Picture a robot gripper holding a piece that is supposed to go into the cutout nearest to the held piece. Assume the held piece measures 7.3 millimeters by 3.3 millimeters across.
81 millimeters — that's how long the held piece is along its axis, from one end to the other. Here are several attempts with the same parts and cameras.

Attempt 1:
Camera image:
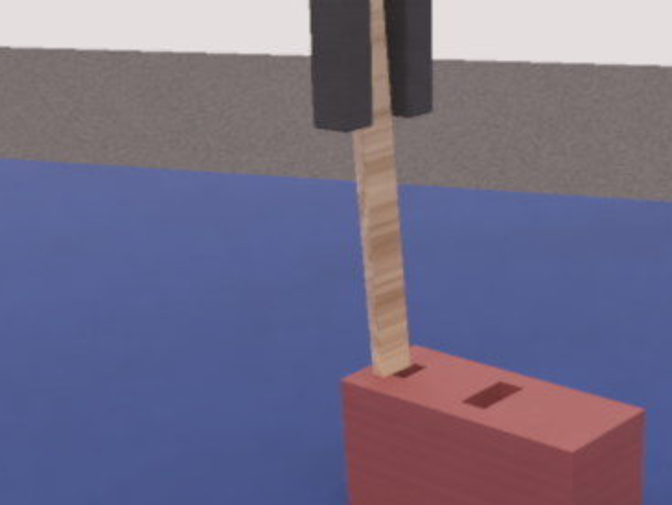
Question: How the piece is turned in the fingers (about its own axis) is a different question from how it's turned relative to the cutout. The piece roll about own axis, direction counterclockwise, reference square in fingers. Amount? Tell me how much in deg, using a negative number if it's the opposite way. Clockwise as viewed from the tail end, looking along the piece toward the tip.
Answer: -9.6

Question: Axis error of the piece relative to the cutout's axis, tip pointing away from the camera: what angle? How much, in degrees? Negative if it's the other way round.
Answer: 2.7
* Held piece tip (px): (391, 369)

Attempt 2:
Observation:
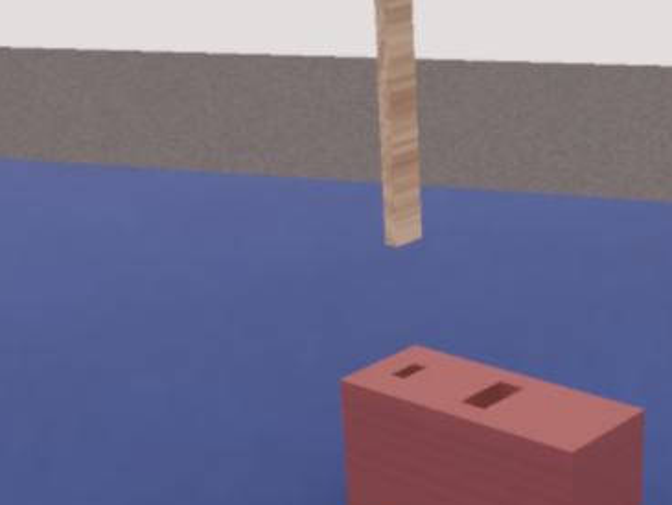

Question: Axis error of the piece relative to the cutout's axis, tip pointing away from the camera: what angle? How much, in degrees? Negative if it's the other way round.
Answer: 0.0
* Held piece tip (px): (403, 240)

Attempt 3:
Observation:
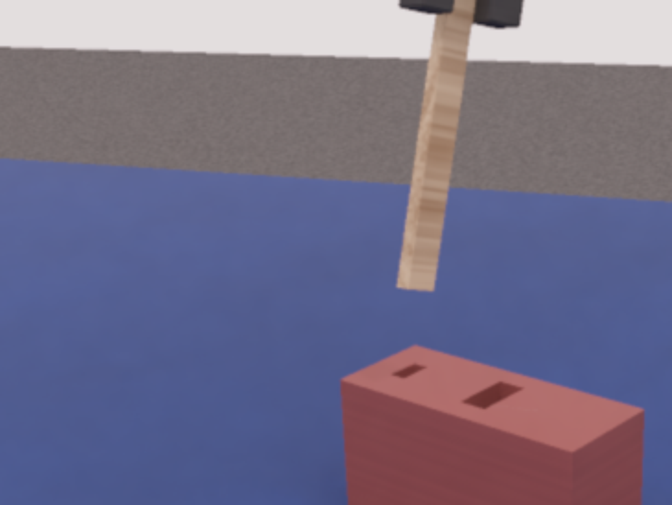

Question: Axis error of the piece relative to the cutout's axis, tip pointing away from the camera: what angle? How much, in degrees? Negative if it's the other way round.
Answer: -15.5
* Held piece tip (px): (415, 288)
